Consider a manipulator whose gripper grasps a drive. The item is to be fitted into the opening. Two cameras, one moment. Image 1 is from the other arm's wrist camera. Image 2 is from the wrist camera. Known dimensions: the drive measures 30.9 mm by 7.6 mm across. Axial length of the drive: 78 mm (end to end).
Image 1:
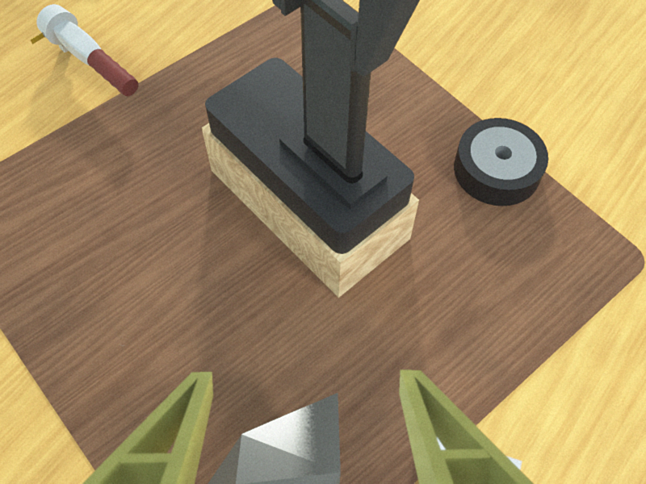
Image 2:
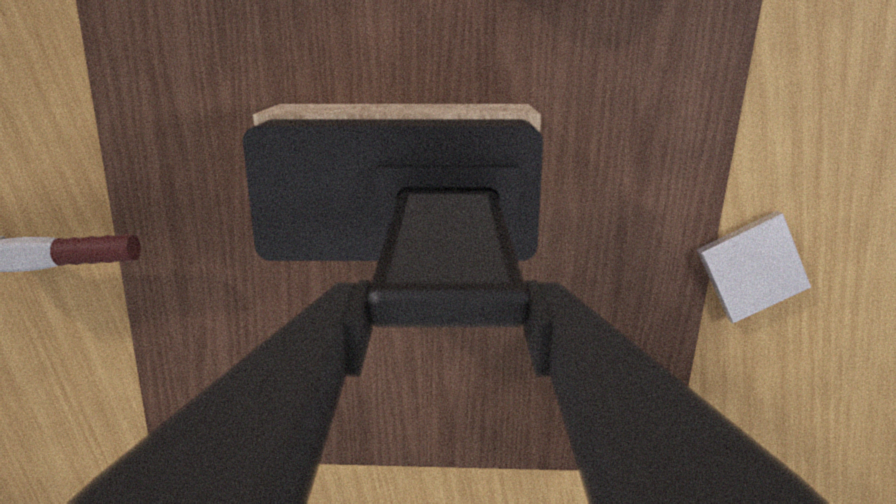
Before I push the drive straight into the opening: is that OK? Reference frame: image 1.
Yes. It's lined up and straight, so push it straight in.

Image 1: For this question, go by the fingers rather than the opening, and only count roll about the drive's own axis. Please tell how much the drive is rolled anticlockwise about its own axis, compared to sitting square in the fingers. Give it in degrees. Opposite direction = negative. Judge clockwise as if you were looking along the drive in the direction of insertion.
0
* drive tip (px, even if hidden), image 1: [332, 153]
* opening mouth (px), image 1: [332, 156]
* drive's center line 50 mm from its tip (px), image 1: [335, 67]
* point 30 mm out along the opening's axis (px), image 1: [333, 109]
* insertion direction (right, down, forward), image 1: [-0.01, 0.49, 0.87]
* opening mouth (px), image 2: [447, 200]
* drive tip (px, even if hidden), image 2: [447, 202]
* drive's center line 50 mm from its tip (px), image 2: [447, 259]
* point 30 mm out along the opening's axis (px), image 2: [447, 229]
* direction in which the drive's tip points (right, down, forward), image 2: [0.00, -0.34, 0.94]
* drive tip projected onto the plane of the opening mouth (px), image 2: [447, 200]
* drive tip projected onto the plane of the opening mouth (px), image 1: [332, 156]

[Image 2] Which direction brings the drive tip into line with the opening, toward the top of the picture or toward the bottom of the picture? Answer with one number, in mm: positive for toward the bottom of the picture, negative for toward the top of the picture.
0.0
